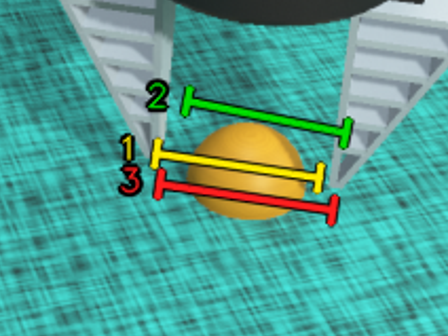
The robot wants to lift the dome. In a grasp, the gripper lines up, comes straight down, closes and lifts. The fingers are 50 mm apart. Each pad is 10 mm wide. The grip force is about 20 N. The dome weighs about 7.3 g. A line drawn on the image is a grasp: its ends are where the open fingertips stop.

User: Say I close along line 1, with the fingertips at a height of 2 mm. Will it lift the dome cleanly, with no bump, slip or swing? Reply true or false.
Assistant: true
